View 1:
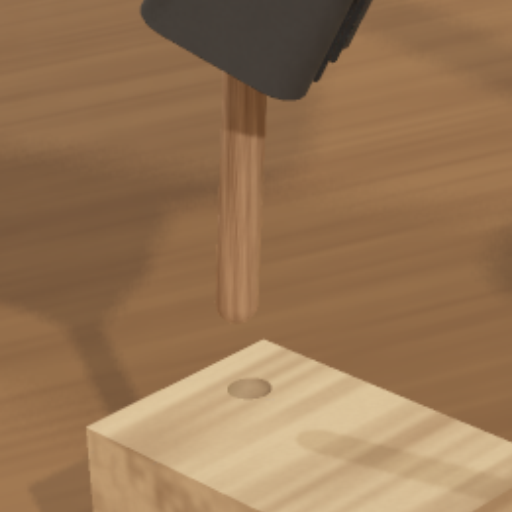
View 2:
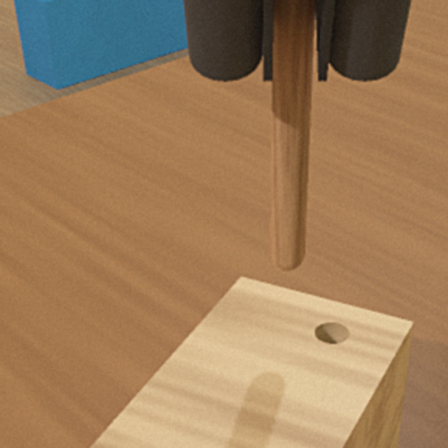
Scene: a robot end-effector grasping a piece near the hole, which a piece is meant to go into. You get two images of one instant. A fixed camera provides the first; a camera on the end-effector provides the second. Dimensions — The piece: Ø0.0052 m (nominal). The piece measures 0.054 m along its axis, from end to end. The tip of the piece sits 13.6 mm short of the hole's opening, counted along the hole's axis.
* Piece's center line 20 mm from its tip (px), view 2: [290, 149]
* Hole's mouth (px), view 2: [332, 333]
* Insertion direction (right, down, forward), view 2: [0.00, 0.79, 0.61]
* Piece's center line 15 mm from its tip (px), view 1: [240, 210]
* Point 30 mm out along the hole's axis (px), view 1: [239, 172]
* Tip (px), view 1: [235, 320]
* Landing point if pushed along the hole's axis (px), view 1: [240, 417]

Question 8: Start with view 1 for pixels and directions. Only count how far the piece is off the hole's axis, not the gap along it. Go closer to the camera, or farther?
Farther.

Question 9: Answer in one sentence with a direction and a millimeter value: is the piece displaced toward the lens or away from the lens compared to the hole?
It is displaced 7.5 mm toward the lens.

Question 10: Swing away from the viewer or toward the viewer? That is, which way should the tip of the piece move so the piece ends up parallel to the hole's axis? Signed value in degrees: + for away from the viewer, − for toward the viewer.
-1

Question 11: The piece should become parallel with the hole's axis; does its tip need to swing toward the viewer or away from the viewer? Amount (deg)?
1° toward
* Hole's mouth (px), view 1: [249, 388]
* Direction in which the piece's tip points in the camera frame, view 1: [-0.02, 0.88, 0.48]
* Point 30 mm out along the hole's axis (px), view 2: [341, 162]
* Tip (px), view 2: [287, 267]

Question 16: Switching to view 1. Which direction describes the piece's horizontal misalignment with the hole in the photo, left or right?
Left
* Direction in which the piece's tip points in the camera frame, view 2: [0.00, 0.74, 0.68]
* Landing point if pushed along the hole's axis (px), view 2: [285, 338]
